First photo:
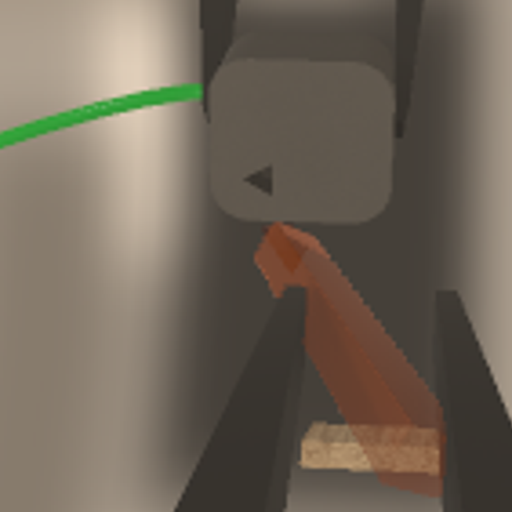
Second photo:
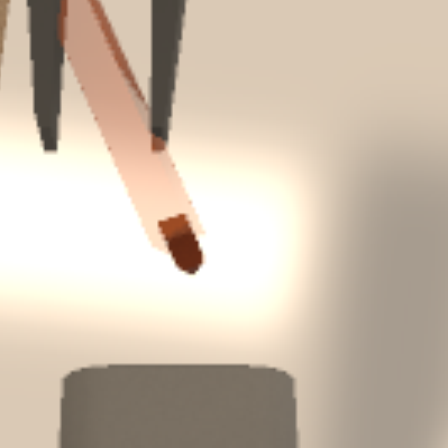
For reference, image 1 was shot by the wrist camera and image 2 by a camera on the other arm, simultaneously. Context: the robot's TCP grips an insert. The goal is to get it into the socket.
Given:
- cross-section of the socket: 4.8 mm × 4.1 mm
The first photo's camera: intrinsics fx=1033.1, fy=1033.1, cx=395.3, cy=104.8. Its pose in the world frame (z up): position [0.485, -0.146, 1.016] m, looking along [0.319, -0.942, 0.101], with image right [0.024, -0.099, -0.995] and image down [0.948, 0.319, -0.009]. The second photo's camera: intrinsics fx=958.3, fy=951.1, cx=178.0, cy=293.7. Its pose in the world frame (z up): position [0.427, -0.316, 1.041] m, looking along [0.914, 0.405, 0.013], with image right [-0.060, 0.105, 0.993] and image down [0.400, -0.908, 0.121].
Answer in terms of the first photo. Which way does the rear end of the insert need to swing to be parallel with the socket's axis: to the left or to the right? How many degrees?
21° left

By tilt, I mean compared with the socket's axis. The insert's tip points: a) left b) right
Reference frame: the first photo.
a

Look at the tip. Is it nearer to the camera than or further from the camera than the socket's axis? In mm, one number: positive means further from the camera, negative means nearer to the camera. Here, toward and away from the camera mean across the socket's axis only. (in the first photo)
-2

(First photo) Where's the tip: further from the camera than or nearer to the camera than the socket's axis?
Nearer

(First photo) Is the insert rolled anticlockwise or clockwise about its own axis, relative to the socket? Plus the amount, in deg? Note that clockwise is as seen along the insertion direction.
Can't tell exactly from this view: probably between 49° clockwise and 16° clockwise. I'd look again from closer, or from another side.

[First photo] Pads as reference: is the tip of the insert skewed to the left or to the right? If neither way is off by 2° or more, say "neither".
Left

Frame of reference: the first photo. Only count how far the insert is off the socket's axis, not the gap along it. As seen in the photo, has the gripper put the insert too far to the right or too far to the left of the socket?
It has put it too far to the right.

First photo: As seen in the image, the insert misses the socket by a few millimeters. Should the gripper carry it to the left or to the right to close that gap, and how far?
To the left, 3 mm
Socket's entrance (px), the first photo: [261, 180]
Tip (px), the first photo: [273, 230]
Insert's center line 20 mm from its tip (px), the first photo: [323, 307]
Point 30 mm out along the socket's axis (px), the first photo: [231, 279]
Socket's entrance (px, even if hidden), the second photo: [223, 412]
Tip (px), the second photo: [192, 270]
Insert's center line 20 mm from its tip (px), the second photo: [138, 150]
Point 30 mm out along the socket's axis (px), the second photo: [219, 202]
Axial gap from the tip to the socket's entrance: 19 mm
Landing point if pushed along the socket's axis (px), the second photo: [193, 409]
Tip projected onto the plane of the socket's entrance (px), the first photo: [287, 173]

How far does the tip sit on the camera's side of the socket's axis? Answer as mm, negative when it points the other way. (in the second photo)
1

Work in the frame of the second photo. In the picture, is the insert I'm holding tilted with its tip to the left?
No

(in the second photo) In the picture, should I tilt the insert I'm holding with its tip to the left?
Yes
